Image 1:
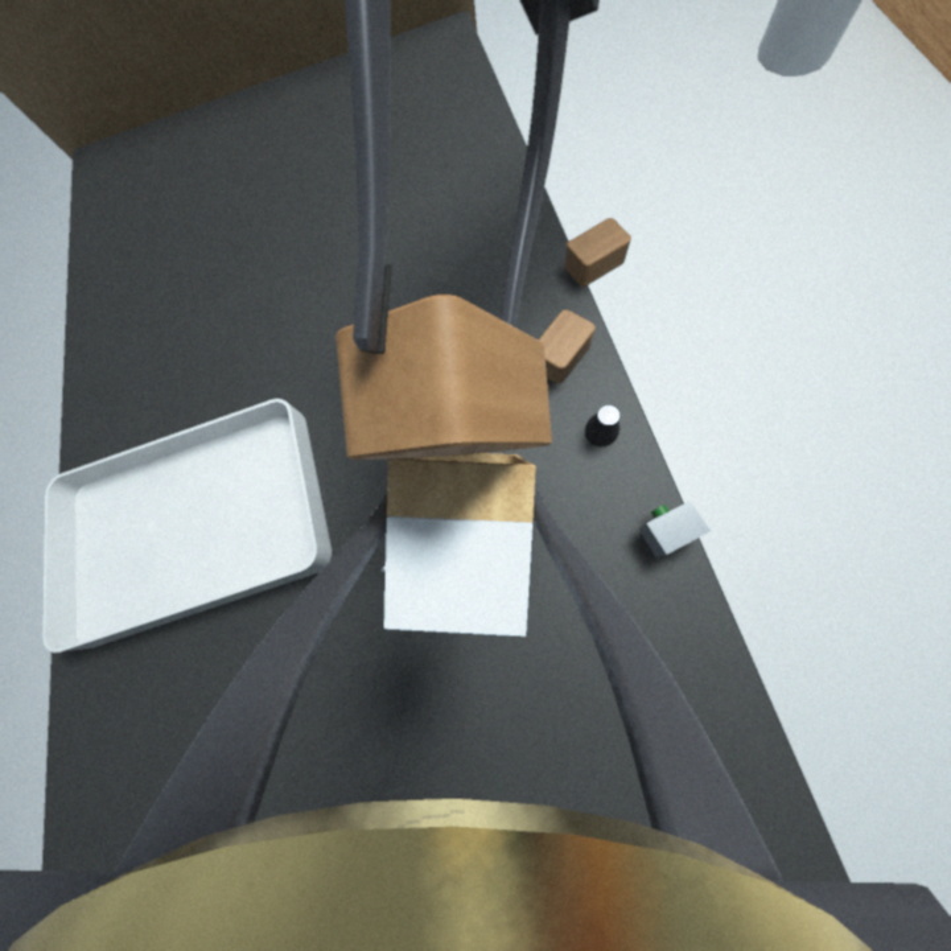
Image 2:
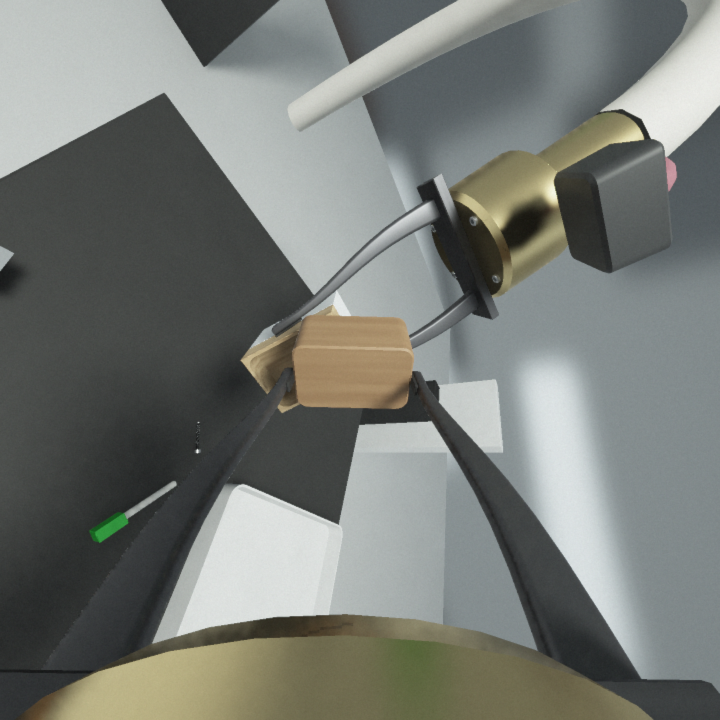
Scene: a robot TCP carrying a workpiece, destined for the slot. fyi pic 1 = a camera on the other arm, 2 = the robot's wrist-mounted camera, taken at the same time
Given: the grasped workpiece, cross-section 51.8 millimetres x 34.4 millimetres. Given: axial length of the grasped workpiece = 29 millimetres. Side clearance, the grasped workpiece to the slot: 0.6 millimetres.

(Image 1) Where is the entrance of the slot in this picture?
(466, 456)

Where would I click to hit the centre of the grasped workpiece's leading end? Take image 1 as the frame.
(460, 452)

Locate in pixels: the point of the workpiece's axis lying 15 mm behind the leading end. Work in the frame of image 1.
(455, 394)

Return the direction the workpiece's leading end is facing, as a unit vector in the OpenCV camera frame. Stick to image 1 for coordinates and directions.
[0.09, 1.00, 0.02]

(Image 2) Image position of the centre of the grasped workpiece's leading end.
(353, 345)

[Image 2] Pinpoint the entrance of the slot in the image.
(304, 366)

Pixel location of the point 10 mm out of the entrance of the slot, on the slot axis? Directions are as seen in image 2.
(301, 375)

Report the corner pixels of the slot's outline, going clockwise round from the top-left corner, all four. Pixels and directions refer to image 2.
(245, 361), (329, 317), (362, 372), (282, 409)

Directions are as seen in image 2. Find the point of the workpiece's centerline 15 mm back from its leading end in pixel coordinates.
(352, 361)

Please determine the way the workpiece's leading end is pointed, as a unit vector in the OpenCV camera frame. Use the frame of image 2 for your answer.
[0.00, -0.57, 0.82]

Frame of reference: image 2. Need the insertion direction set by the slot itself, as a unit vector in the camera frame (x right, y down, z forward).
[0.00, -0.44, 0.90]

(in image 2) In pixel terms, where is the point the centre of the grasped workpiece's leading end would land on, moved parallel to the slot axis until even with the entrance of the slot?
(353, 343)

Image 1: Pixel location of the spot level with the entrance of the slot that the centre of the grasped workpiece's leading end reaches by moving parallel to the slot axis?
(460, 462)

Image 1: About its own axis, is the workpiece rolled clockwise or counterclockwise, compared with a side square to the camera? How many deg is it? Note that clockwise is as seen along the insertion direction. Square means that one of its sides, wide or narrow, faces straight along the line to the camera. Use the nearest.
33 degrees clockwise

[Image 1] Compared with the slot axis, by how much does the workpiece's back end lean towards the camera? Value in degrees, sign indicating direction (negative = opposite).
-5

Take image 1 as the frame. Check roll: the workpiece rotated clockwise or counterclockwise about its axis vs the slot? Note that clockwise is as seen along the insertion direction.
Clockwise

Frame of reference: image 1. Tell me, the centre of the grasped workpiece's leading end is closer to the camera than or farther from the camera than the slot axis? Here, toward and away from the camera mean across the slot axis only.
Closer

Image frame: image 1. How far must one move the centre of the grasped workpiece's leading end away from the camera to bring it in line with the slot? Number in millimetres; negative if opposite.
30.3

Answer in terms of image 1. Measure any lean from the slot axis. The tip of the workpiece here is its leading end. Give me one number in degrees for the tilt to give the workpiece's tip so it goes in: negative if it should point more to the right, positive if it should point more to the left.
+7°

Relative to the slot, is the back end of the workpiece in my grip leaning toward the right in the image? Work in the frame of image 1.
No

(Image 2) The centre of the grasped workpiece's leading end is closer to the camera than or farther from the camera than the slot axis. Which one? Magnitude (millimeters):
19.4 mm closer

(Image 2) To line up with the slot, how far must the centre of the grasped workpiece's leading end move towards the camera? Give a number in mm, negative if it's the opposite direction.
-19.4

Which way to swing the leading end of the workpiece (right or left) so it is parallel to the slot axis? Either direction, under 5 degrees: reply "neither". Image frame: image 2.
neither

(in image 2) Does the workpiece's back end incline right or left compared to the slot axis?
Right
